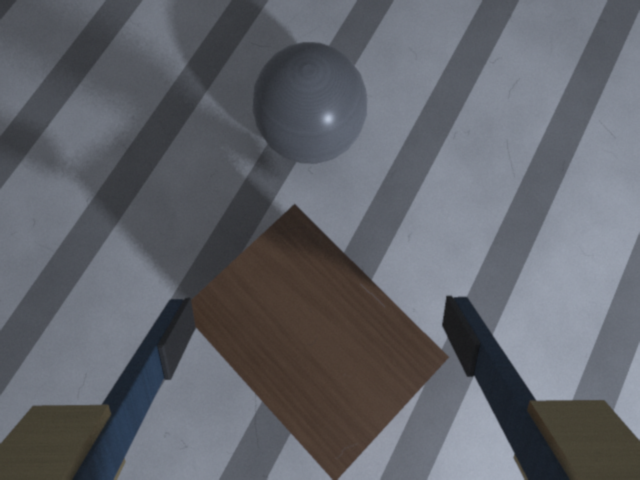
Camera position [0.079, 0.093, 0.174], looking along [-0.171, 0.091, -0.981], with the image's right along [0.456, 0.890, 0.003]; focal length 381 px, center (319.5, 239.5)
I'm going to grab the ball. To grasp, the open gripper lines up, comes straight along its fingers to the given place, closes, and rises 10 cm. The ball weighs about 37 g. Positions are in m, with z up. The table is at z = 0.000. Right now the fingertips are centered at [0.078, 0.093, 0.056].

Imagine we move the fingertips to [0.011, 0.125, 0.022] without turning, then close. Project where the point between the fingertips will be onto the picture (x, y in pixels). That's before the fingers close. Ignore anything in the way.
[312, 135]

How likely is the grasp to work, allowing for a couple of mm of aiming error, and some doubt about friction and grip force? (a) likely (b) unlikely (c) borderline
a
